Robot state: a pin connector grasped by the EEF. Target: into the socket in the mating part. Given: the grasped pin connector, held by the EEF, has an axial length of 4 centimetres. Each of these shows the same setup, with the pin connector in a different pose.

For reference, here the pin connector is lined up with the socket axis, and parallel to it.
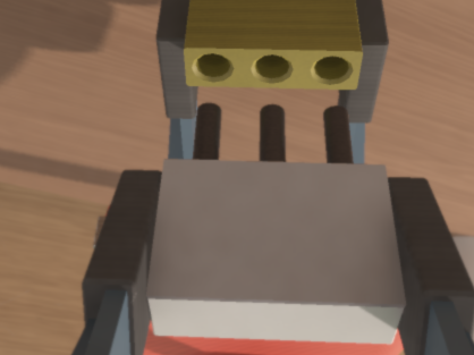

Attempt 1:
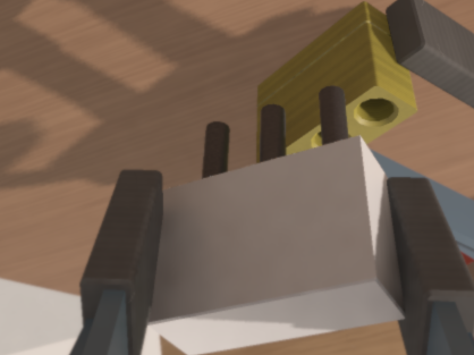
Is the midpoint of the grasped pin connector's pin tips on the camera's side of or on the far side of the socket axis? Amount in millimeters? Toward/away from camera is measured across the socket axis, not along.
10.4 mm to the camera's side

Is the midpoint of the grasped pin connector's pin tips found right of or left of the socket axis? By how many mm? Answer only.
11.2 mm left

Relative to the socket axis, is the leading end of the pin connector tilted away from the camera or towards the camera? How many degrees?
0°
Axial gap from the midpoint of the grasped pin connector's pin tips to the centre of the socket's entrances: 0.4 mm

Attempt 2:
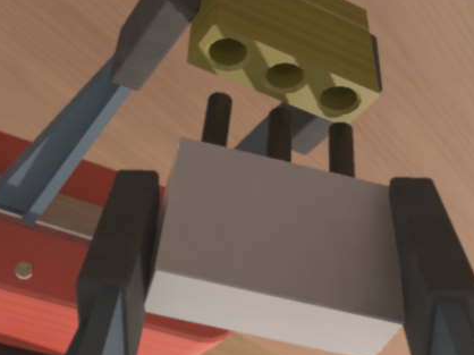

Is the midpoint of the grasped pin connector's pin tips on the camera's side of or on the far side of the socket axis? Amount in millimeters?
9.1 mm to the far side

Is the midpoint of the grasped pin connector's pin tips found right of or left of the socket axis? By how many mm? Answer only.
0.9 mm left

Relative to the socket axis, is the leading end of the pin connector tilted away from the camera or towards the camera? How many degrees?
3° away
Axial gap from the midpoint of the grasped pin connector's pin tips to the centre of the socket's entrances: 1.2 mm

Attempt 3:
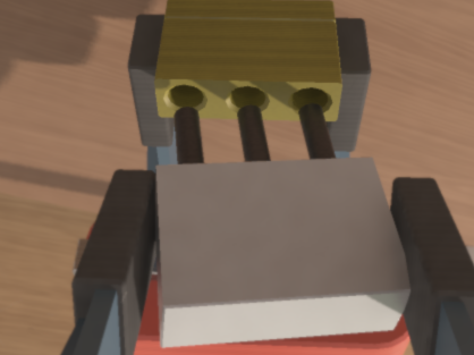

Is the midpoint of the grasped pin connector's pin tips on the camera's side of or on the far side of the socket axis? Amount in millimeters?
0.8 mm to the far side

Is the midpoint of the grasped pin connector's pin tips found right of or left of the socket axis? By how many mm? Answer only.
0.4 mm right

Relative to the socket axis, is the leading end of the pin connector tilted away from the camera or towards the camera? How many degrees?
1° away
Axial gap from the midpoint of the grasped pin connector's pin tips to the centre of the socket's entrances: 2.4 mm

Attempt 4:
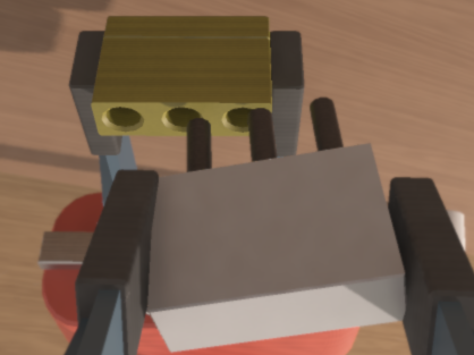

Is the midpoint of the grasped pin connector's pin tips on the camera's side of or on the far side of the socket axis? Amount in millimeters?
5.2 mm to the camera's side

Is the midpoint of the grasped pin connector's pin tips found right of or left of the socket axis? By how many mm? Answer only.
15.0 mm right

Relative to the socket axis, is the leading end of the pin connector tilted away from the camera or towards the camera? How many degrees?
8° away
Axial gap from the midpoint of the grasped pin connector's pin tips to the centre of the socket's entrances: 2.3 mm

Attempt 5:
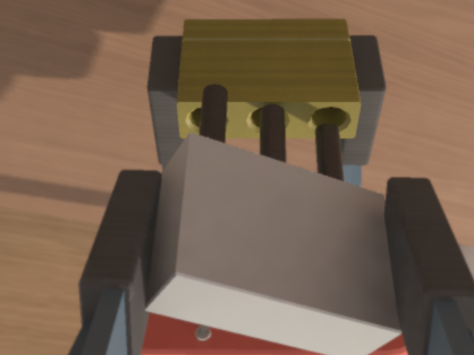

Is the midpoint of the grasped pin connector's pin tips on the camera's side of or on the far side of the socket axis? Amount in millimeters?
4.4 mm to the camera's side

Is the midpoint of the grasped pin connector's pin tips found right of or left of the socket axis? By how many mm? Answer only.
0.9 mm right

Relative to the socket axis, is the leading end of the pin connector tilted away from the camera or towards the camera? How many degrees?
0°
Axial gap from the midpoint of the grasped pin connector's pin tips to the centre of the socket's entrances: 1.5 mm

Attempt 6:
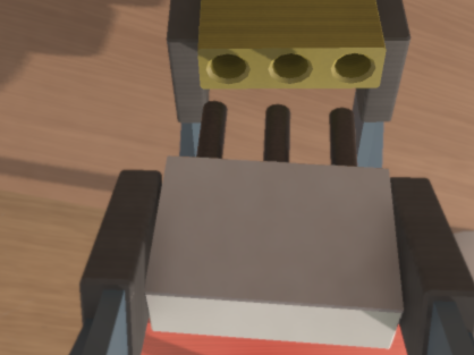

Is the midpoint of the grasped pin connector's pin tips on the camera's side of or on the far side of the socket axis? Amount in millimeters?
4.6 mm to the far side

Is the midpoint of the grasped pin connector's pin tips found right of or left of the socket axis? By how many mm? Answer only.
2.8 mm left

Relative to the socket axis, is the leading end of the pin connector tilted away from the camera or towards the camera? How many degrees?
0°
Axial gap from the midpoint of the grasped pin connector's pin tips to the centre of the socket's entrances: 6.7 mm

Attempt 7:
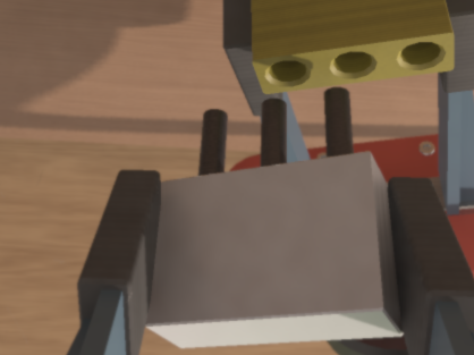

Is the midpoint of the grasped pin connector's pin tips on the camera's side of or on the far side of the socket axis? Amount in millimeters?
6.0 mm to the far side

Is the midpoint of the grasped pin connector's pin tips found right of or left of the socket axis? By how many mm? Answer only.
15.0 mm left

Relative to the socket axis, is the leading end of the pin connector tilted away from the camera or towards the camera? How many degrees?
0°
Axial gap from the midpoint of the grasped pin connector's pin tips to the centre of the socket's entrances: 3.4 mm
